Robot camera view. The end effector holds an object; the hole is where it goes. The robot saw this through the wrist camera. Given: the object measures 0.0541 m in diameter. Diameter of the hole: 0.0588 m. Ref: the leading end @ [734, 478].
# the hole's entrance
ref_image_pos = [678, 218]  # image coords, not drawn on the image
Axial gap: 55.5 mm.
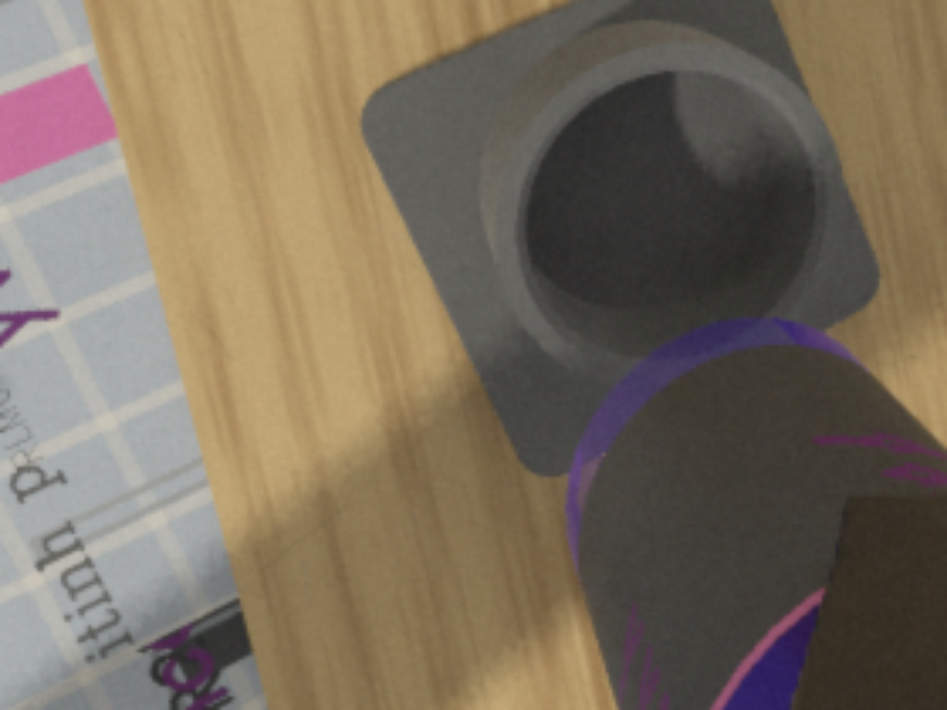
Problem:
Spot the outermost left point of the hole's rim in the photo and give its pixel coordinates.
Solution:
[527, 233]

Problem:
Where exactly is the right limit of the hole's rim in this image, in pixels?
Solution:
[818, 204]

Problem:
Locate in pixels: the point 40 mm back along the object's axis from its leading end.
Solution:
[812, 608]

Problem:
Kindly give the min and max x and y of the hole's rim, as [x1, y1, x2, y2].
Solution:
[527, 72, 818, 362]

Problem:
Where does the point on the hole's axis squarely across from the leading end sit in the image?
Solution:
[754, 305]

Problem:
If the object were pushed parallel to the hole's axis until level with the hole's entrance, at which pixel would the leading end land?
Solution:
[662, 358]

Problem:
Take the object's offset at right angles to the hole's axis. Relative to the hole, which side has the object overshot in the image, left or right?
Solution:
Left

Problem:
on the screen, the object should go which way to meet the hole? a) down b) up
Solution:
b

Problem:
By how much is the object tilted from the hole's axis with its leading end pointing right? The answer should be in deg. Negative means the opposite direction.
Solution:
0.0

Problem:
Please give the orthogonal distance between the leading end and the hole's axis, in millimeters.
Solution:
28.3 mm
